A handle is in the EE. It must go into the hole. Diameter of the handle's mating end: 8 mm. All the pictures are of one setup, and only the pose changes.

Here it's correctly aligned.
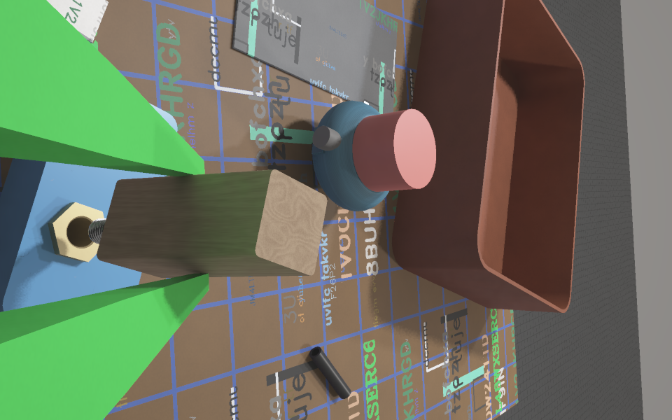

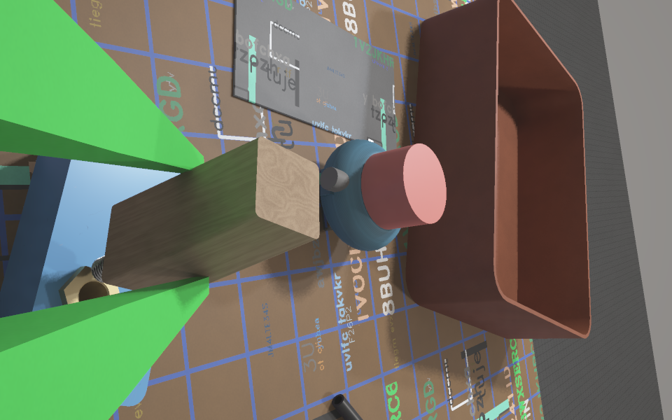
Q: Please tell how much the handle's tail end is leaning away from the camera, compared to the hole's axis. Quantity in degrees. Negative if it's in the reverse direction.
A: 0.3
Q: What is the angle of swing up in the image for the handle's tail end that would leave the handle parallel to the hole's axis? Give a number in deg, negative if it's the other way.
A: -8.8
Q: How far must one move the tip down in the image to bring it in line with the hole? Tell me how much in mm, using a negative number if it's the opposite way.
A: 7.6

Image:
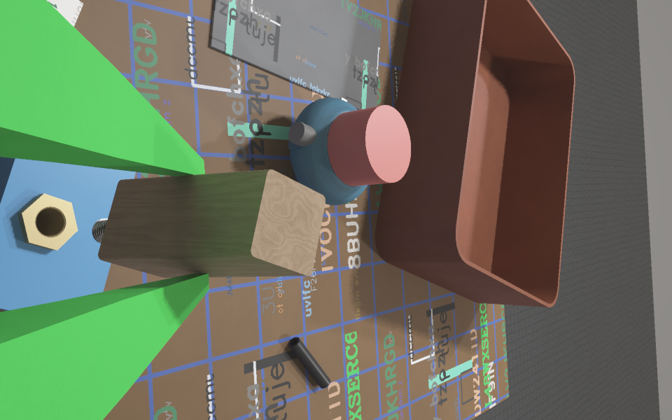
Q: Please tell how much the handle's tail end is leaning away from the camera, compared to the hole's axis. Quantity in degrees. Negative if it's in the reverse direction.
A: 0.0
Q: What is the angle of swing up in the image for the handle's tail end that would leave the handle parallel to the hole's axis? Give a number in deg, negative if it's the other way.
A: 0.0
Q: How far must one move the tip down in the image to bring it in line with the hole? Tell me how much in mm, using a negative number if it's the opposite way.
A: -3.9

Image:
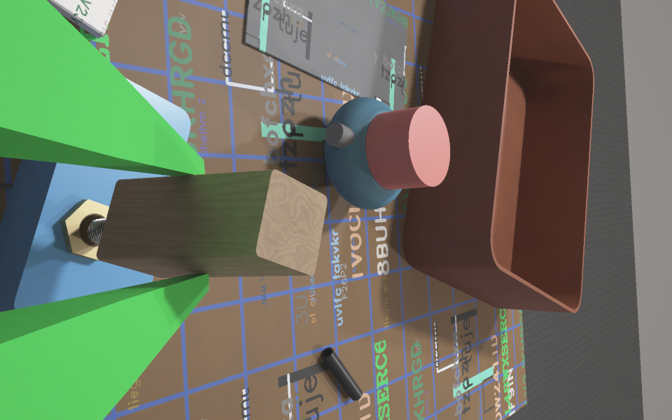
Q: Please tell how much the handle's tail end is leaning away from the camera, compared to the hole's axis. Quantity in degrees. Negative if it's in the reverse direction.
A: 0.2
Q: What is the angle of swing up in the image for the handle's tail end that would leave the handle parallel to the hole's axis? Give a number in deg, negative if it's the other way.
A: 0.0
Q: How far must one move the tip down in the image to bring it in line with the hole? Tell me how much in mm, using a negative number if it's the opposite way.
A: -0.5

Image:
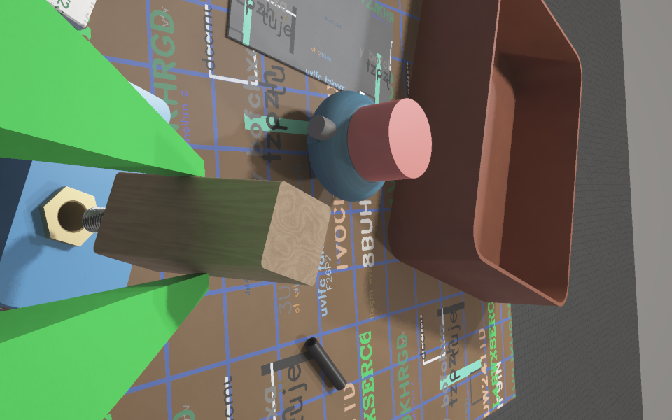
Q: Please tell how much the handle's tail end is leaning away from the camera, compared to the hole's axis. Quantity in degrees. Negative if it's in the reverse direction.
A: 2.4
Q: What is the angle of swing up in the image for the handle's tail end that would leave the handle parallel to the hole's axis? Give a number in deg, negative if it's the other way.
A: 4.5
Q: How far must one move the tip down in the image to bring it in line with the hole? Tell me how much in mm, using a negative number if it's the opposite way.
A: -1.5

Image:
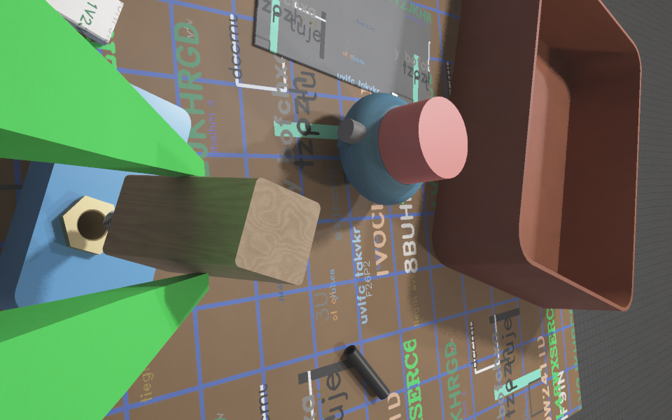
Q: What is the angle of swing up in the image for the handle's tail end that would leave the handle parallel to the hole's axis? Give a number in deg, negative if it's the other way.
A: 5.3

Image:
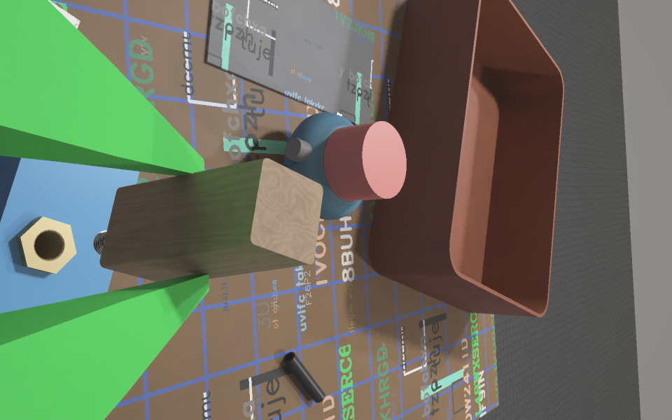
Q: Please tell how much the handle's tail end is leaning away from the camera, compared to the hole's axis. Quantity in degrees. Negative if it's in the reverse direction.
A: -2.0
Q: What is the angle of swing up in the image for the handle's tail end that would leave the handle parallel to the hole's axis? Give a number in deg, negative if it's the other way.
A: -4.5
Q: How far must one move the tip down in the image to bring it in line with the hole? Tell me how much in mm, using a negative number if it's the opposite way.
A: 0.3

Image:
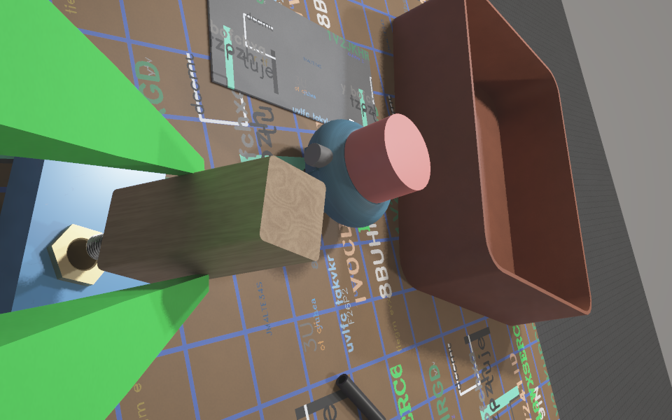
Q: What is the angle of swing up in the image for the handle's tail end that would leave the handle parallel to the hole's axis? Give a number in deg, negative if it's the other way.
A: 6.2
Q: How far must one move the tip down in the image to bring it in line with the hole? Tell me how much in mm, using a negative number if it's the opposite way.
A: 0.3
